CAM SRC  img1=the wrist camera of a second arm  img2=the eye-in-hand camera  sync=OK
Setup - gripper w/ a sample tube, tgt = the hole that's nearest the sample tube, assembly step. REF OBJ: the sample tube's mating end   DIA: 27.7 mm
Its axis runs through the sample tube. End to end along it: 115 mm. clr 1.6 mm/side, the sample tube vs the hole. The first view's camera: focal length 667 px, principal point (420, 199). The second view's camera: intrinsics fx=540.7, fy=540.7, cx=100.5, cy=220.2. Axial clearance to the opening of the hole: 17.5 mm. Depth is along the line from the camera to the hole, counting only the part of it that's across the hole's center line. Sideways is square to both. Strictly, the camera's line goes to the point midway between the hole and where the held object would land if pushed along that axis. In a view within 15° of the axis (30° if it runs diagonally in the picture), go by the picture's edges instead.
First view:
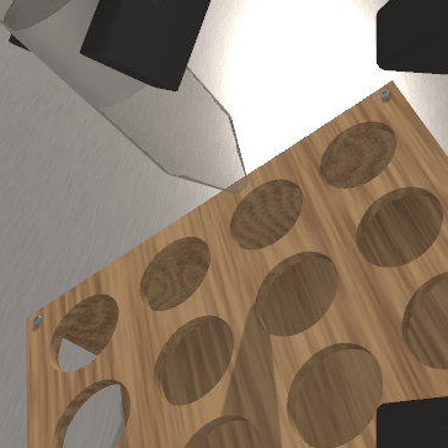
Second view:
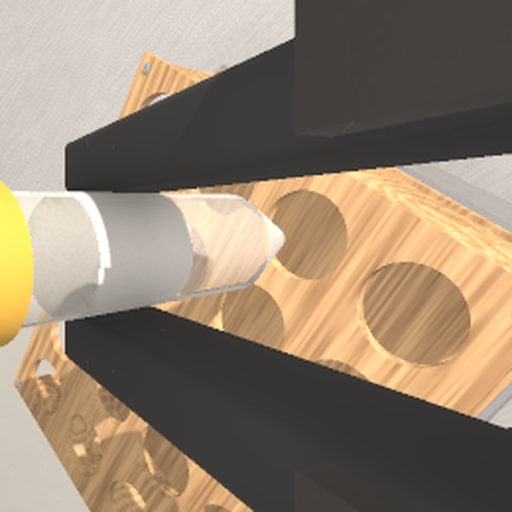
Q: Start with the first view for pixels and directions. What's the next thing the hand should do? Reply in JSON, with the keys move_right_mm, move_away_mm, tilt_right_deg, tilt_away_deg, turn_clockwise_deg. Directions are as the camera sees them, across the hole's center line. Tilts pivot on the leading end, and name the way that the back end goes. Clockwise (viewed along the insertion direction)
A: {"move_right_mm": -0.3, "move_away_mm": 0.1, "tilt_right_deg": 0, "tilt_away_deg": 0, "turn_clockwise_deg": 0}
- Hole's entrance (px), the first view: (265, 213)
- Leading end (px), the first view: (239, 185)
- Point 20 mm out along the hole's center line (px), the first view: (234, 182)
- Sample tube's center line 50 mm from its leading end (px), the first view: (142, 87)
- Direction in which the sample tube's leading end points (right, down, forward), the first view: [0.37, 0.56, 0.74]
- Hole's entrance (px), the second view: (302, 235)
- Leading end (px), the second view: (274, 238)
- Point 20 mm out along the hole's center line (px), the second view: (269, 238)
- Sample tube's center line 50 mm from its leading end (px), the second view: (168, 247)
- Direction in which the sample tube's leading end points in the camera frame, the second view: [0.76, -0.02, 0.65]
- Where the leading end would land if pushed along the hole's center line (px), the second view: (303, 236)
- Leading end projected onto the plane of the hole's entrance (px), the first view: (266, 213)
